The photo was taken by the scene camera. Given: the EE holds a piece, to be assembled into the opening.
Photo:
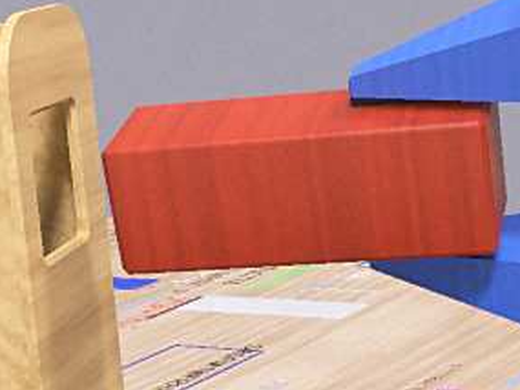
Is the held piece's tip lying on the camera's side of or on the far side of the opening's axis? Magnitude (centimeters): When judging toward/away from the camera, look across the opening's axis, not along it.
far side, 0.47 cm
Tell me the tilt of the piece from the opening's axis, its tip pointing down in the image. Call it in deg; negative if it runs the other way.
1
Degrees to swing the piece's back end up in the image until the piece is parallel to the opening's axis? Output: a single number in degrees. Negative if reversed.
-1
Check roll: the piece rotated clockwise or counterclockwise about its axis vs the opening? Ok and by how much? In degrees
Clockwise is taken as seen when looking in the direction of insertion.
counterclockwise, 12°
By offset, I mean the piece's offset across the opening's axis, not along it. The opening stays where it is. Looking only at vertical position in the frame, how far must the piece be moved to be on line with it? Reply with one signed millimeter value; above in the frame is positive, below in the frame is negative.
+2.8 mm
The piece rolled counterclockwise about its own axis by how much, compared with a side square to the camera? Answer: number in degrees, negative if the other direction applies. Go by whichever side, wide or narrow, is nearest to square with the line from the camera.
21
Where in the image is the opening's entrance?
(60, 179)
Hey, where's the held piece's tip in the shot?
(127, 189)
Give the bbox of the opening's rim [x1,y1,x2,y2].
[29, 100, 88, 262]
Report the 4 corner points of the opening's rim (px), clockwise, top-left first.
(29, 118), (74, 100), (88, 234), (46, 262)
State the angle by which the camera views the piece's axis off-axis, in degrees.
73°
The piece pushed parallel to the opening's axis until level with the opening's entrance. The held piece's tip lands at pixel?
(69, 193)
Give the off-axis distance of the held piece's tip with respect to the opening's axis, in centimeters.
0.55 cm
